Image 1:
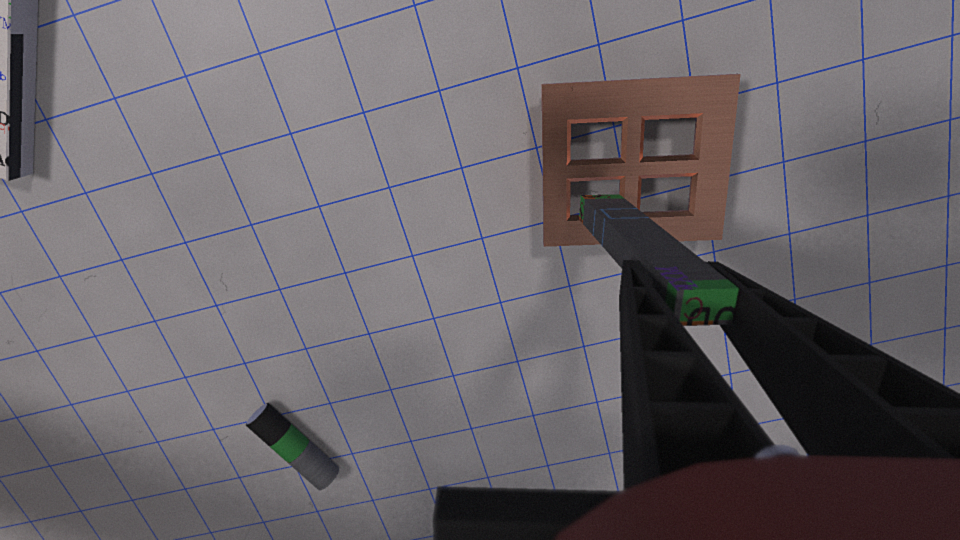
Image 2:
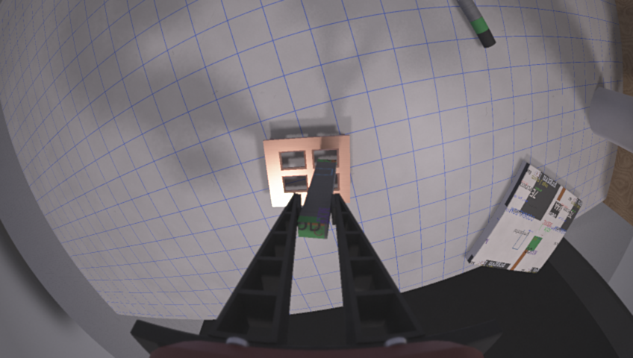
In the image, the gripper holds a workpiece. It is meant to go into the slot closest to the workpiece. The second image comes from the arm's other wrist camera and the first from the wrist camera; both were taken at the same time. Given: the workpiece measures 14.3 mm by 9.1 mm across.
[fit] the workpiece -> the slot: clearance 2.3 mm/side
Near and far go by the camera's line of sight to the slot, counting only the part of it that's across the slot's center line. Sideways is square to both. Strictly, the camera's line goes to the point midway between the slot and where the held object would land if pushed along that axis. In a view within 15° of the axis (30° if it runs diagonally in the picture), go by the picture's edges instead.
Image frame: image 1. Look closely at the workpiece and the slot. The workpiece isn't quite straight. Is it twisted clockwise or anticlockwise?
clockwise

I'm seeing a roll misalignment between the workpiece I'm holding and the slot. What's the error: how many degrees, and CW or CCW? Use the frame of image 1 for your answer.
3° CW

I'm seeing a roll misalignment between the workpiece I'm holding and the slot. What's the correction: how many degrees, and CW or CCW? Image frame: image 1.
3° CCW

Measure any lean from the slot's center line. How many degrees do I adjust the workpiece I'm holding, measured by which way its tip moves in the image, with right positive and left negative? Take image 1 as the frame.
6°

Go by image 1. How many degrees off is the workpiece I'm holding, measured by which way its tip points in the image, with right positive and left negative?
-6°

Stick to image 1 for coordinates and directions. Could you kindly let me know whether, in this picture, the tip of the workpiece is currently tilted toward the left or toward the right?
The tip is tilted toward the left.

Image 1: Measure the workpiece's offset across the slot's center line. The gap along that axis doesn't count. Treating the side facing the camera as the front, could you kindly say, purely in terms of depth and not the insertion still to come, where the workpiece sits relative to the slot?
In front of it

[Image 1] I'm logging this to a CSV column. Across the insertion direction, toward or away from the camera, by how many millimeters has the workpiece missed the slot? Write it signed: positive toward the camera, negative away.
0.7

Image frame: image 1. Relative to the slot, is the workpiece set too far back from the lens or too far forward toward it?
Too far forward toward the lens, 0.7 mm.
